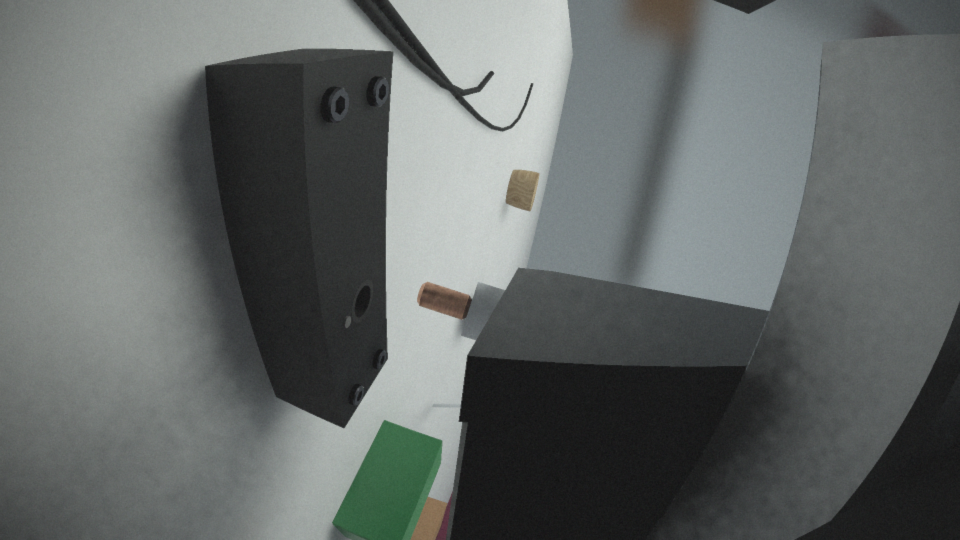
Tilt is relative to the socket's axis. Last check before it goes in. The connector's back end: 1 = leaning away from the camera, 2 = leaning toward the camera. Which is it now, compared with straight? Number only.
1
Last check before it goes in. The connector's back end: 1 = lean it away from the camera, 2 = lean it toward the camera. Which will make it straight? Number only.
2
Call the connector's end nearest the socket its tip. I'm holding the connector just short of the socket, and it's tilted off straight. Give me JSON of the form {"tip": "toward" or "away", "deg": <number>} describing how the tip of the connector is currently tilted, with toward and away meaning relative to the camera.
{"tip": "toward", "deg": 8}
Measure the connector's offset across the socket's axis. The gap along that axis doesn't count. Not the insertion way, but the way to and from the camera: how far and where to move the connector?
17 mm closer to the camera
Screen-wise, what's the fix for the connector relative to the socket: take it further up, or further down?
Take it further down on the screen.
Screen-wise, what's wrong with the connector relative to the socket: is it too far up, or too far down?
It's too far up on the screen.
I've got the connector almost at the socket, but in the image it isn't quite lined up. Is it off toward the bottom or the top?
top
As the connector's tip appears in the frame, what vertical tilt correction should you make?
Tip tilted down
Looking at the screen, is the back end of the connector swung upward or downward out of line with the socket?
downward
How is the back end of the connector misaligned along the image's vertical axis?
Tilted down
